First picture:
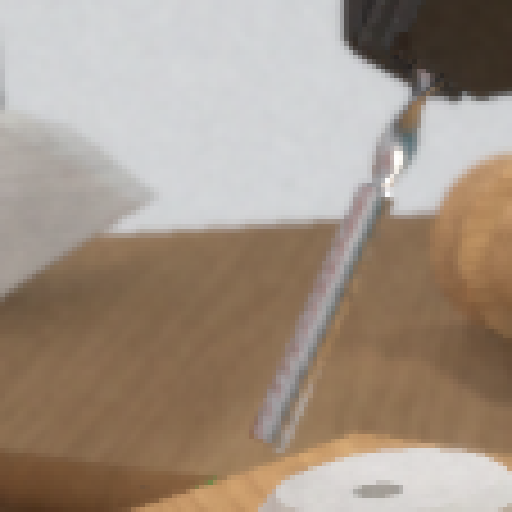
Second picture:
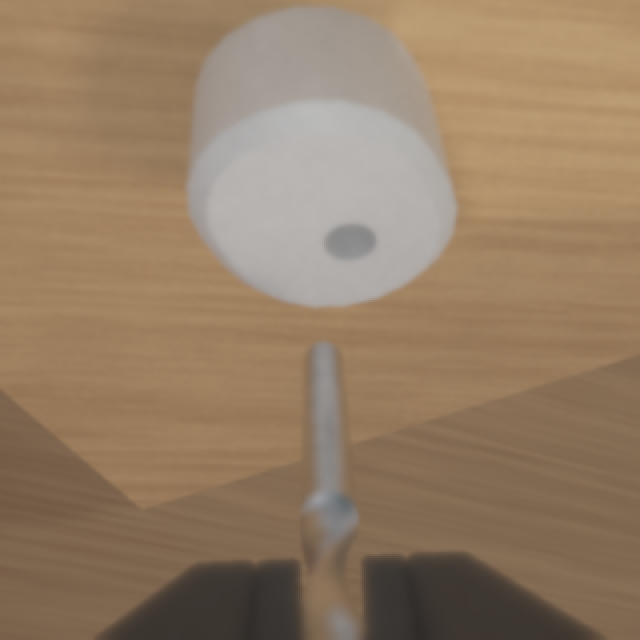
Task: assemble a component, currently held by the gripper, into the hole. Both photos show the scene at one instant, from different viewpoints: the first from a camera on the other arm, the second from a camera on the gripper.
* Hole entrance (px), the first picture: [377, 490]
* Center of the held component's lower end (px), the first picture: [265, 445]
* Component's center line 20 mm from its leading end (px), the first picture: [369, 211]
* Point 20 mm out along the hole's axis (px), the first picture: [361, 238]
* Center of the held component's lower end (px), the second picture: [323, 360]
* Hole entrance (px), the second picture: [350, 242]
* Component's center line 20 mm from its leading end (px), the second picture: [328, 503]
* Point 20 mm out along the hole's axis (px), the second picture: [376, 492]
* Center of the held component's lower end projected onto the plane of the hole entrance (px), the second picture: [320, 312]
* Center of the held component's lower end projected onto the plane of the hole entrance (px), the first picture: [269, 501]
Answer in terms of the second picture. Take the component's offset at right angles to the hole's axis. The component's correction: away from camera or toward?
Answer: Toward the camera.
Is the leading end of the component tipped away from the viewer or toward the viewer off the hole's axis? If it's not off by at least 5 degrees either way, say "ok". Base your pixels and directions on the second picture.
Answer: Away
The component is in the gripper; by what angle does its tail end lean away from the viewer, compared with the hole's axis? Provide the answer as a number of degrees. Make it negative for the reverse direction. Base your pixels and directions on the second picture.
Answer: -32
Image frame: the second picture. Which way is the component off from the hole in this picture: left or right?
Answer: left
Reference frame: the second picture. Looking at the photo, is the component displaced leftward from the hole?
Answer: Yes
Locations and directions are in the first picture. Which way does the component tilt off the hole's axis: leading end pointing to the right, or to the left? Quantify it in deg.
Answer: 28 degrees left
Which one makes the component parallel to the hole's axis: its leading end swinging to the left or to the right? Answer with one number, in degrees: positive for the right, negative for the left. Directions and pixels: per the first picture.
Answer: 28
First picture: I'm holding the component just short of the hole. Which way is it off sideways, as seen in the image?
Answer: Left.
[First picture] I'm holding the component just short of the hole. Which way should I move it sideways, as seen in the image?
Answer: Right.
